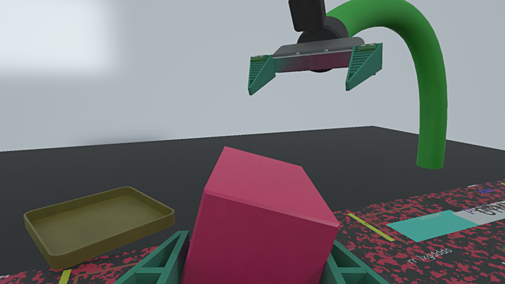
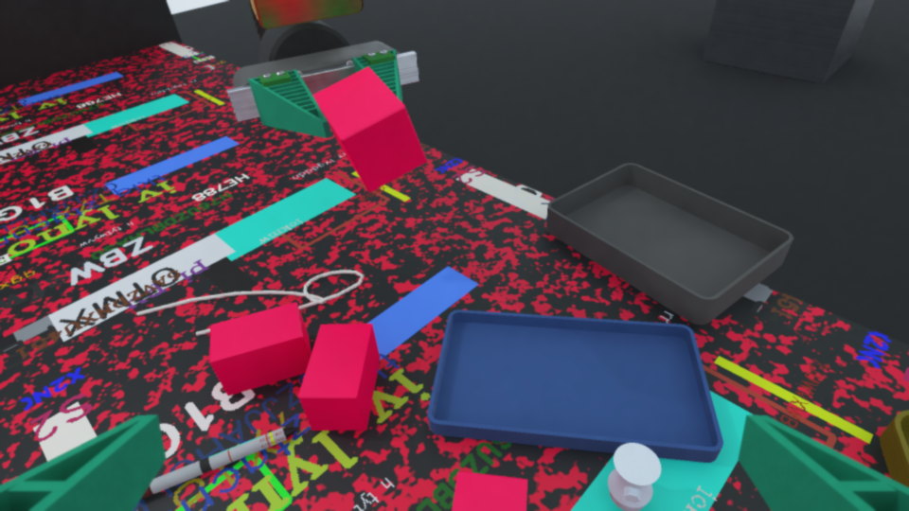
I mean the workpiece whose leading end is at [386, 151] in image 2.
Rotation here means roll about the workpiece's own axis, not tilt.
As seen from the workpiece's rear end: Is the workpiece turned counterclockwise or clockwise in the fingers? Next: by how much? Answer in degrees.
Clockwise, 15°
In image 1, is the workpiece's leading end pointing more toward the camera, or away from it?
Away
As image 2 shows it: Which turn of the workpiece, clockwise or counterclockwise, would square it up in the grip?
Clockwise
